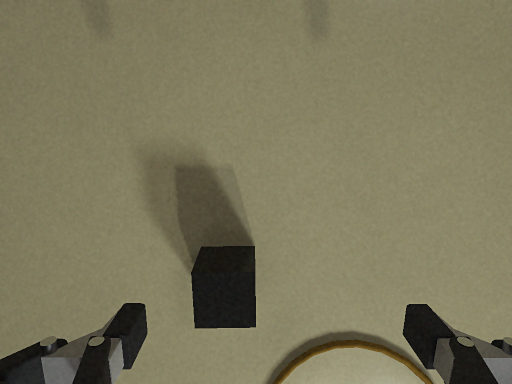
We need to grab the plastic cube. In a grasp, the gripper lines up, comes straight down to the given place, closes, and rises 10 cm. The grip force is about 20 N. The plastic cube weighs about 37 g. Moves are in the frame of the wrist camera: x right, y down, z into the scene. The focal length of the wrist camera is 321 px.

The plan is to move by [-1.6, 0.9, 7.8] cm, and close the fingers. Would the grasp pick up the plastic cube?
Yes

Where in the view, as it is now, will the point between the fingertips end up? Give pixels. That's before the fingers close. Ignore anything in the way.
[242, 284]

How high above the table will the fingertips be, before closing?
0.7 cm
